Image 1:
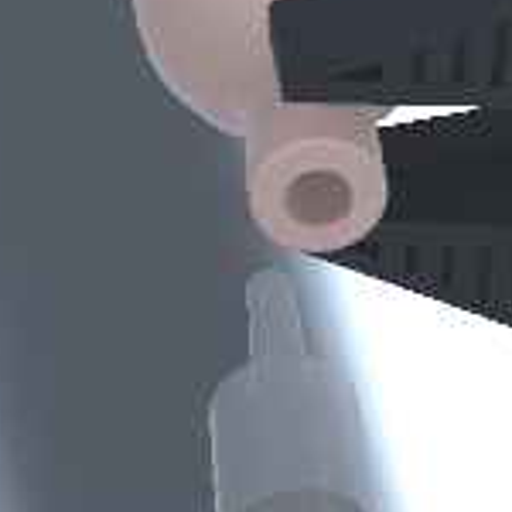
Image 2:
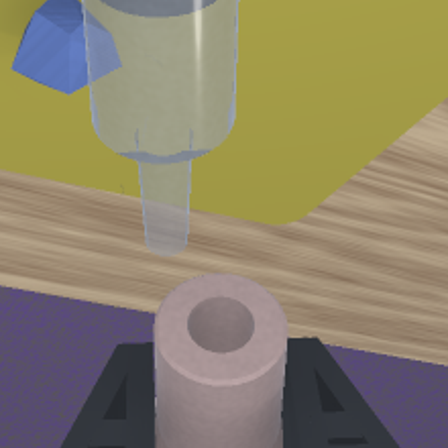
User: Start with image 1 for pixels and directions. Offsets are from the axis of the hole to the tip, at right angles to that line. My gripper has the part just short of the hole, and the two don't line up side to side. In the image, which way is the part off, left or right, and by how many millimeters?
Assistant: Left, 5.6 mm
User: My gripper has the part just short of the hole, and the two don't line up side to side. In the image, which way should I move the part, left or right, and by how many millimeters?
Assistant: Right, 5.6 mm
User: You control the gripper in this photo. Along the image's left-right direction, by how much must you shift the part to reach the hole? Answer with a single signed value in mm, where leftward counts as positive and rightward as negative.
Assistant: -5.6 mm
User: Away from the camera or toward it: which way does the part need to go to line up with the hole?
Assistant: toward
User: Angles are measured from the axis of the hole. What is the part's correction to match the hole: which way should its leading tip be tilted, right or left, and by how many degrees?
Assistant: Right, 1.8 degrees
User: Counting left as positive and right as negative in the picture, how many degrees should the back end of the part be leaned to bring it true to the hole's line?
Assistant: 1.8°
